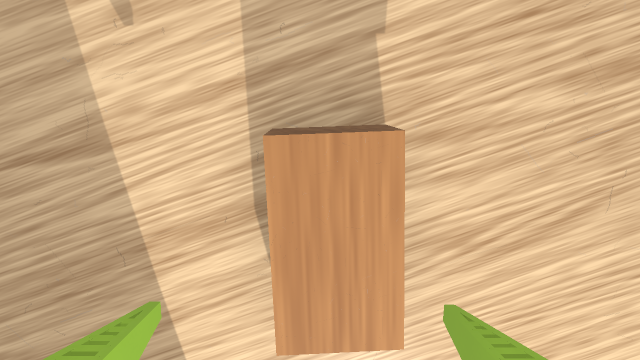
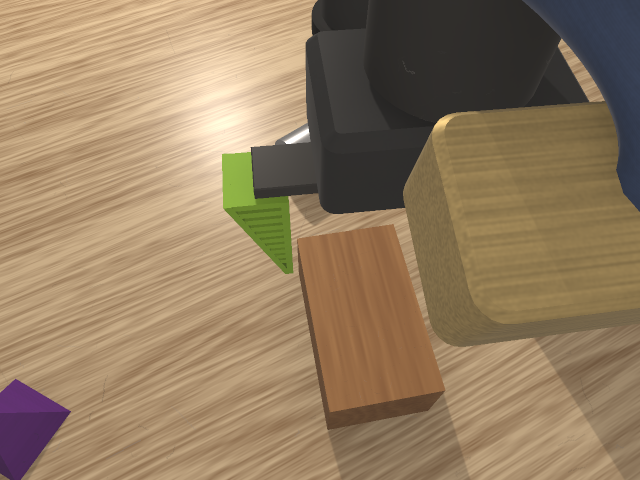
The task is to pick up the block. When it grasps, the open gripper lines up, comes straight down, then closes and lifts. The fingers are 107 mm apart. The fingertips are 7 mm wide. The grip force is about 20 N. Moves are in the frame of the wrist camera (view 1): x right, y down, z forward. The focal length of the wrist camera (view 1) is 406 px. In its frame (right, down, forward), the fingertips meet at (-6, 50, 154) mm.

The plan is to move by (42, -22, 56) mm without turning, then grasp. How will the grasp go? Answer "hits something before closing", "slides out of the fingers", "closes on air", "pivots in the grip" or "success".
hits something before closing

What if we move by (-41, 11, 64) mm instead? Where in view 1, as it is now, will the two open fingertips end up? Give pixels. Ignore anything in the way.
(131, 292) and (332, 294)

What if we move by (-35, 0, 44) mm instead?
(124, 280) and (344, 283)
